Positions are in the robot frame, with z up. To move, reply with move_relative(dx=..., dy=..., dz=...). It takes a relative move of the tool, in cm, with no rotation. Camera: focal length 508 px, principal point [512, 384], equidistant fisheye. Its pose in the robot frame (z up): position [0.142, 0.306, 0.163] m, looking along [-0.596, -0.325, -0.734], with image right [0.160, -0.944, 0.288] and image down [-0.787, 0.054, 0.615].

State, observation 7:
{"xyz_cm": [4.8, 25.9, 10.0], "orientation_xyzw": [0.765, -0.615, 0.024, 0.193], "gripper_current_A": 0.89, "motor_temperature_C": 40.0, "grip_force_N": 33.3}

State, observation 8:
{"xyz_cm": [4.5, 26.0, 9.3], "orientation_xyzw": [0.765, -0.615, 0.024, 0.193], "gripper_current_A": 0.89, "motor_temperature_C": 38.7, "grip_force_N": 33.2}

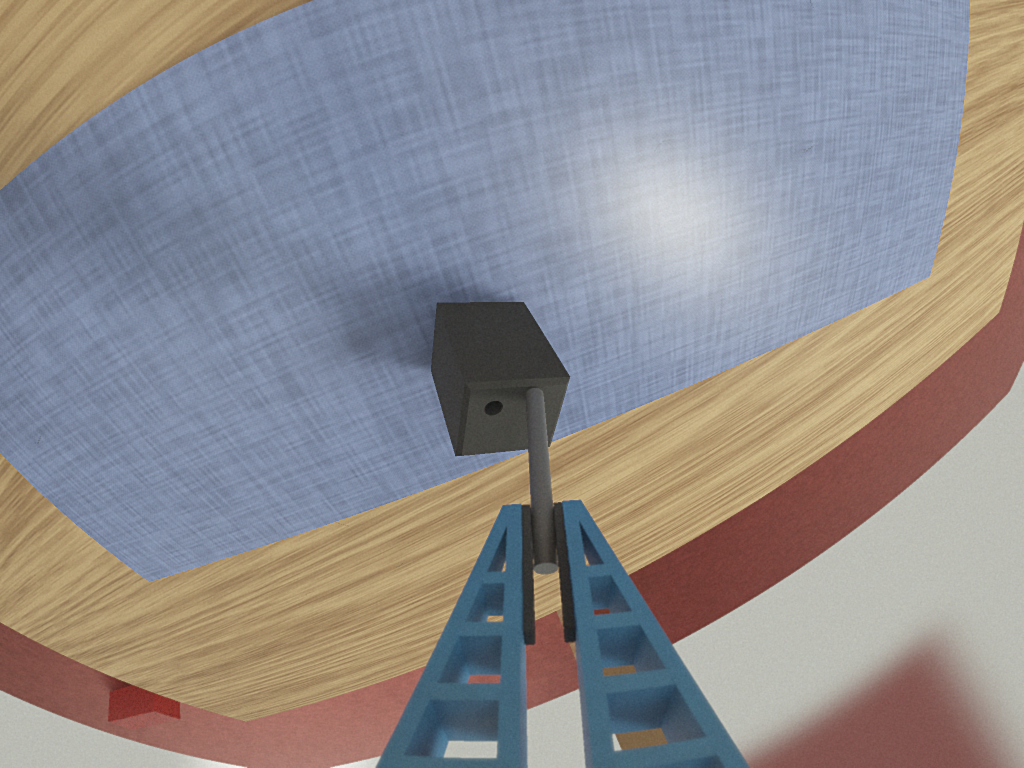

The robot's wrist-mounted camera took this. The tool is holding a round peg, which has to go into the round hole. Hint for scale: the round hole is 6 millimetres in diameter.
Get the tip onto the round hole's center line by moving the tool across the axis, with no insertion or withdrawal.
move_relative(dx=-0.5, dy=1.2, dz=0.0)
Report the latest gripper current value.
0.89 A
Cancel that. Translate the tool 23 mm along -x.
move_relative(dx=-2.3, dy=0.0, dz=0.0)
